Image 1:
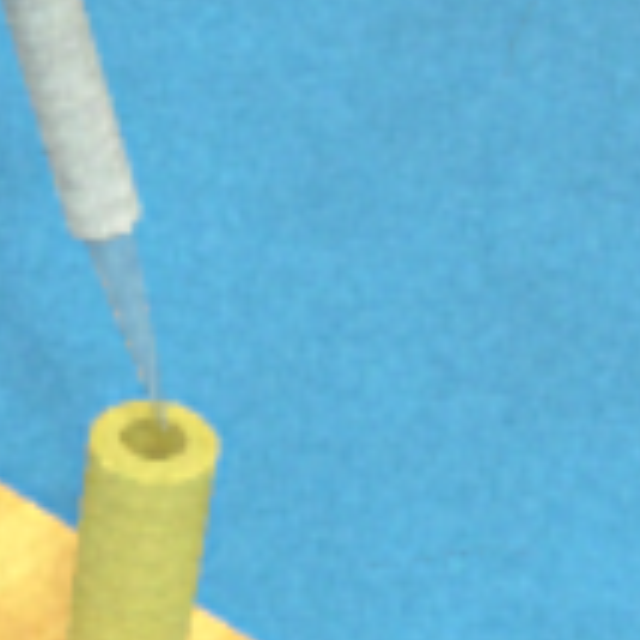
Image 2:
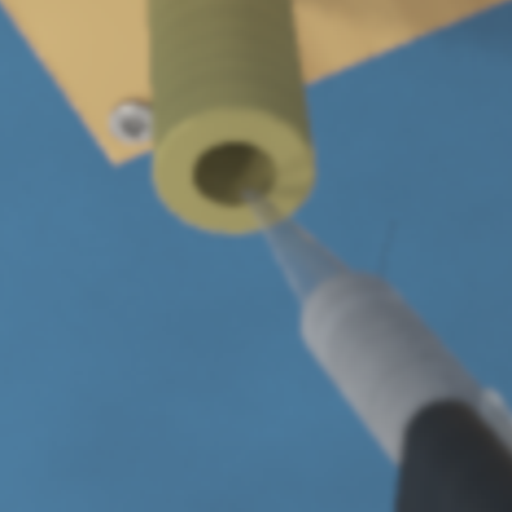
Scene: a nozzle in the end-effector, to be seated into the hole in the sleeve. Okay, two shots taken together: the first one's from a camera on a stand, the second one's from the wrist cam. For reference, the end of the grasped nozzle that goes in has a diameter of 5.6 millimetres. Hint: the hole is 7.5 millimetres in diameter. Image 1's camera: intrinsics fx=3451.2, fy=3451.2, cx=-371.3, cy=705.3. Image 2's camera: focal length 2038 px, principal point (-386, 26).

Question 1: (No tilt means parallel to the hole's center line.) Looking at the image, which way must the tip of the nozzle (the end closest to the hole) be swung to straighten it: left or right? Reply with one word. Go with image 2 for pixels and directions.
right
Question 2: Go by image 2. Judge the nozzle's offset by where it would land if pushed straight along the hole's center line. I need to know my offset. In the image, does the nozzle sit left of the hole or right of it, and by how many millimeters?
Right of it, 1.2 mm
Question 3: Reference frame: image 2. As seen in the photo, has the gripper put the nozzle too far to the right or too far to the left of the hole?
It has put it too far to the right.
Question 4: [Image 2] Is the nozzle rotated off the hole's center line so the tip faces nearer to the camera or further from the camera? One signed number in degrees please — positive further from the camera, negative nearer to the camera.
14.8
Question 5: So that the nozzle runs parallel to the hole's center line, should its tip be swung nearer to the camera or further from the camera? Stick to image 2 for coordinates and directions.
nearer
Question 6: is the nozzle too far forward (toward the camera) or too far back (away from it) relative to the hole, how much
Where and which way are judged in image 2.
too far back, 1.9 mm
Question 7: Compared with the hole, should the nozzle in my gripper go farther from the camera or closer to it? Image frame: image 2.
It should go closer to the camera.
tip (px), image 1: (164, 425)
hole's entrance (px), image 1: (153, 438)
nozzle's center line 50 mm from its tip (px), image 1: (51, 34)
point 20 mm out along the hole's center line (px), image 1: (172, 295)
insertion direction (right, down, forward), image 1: [0.00, 0.72, 0.69]
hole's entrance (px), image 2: (234, 174)
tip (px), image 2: (249, 192)
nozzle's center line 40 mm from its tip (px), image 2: (412, 392)
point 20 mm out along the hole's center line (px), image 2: (247, 320)
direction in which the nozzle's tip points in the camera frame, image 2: [0.00, -0.29, 0.96]
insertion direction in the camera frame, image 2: [0.19, -0.55, 0.81]
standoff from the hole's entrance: 0.3 mm
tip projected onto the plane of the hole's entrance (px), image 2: (249, 189)
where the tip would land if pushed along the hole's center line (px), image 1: (164, 428)
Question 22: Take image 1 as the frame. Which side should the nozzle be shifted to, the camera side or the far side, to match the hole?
The camera side, 2.0 mm.
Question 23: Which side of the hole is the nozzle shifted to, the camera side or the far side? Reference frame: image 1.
The far side, 2.0 mm.
